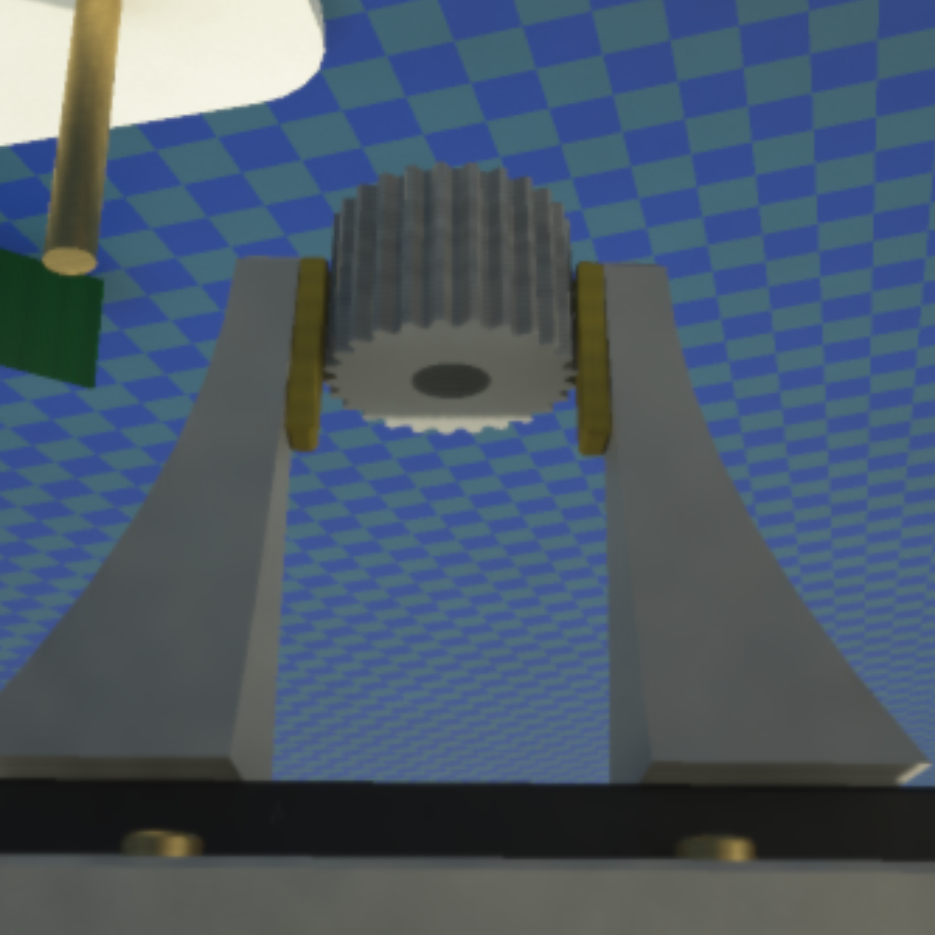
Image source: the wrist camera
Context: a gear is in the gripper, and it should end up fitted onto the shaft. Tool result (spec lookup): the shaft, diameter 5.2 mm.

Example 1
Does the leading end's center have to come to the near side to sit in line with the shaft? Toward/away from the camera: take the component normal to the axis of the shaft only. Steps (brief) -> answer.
Leading end at (451, 229), shaft at (69, 261)
Gap along the axis ≈ 6.1 mm
Pushed straight on, it lands at (446, 176)
Its miss has a component of 89.9 px to the near side
Scale that way ≈ 5.53 px/mm
Offset = 89.9 / 5.53 = 16.3 mm
=> no
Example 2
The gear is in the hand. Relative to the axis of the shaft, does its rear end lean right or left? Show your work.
Leading end at (451, 229)
10 mm back along its center line: (451, 324)
If it were straight, that would be at (459, 324)
The difference has a component of 7.7 px left
At about 11.07 px/mm, that's 7.7 / 11.07 = 0.7 mm
Its rear end leans asin(0.7 / 10) = 4° that way, so its leading end points right
=> left
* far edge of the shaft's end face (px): (72, 274)
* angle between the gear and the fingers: 1°
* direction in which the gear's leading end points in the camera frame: [-0.01, -0.82, 0.58]
